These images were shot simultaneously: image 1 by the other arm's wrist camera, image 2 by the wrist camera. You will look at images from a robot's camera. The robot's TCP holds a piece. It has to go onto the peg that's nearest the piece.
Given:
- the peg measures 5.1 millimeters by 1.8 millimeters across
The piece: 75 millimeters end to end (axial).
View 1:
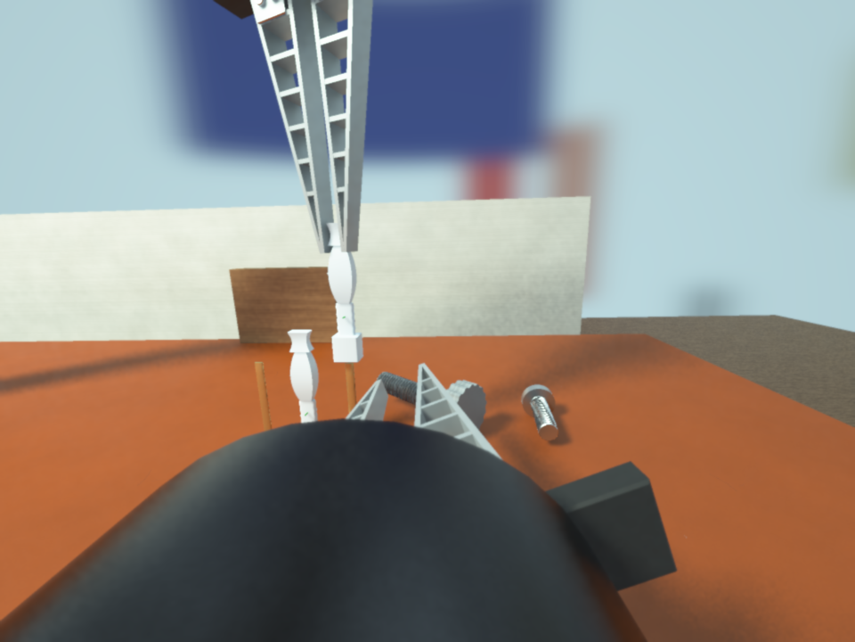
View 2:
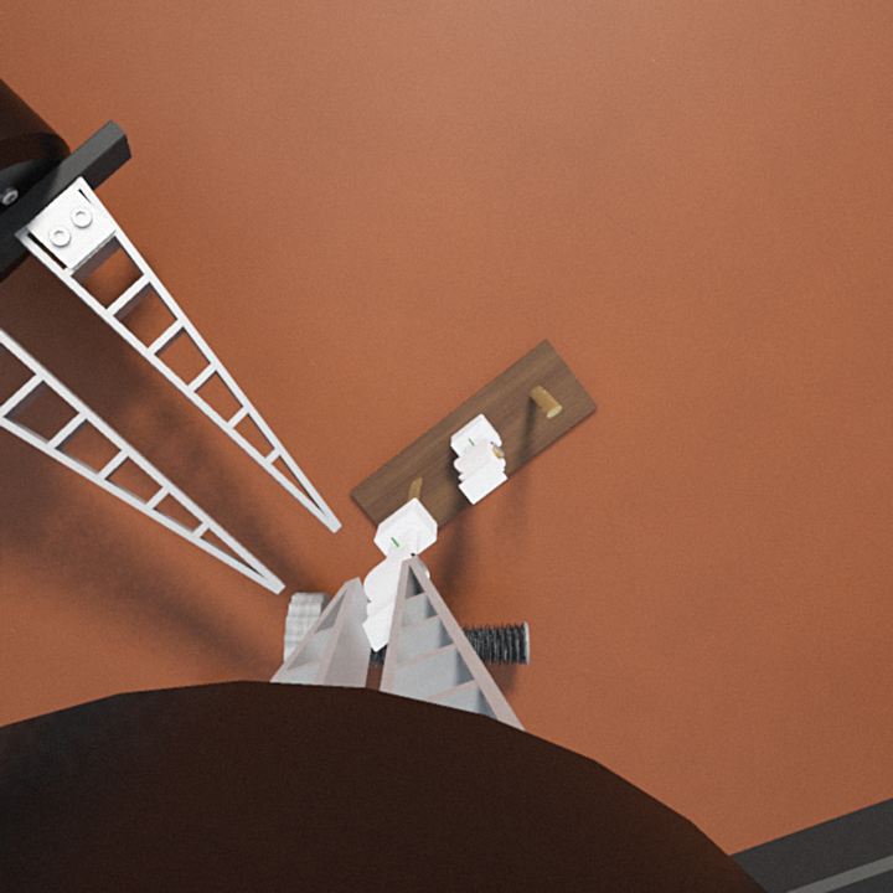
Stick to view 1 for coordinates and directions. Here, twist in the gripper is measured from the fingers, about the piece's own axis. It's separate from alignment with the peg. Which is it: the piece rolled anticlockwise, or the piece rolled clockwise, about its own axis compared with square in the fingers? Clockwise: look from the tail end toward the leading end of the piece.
Anticlockwise
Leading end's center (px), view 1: (348, 359)
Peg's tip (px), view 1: (349, 363)
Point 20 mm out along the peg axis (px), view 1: (346, 329)
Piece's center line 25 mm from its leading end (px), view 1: (345, 316)
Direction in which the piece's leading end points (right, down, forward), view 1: [0.02, 0.98, 0.22]
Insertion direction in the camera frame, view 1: [0.02, 0.98, 0.22]
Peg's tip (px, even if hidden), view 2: (408, 523)
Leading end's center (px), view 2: (408, 525)
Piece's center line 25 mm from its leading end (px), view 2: (402, 551)
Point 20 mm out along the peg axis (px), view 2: (404, 542)
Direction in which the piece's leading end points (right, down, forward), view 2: [0.01, -0.18, 0.98]
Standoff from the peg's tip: 2.3 mm
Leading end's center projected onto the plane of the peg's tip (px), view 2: (408, 523)
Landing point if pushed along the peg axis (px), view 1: (349, 363)
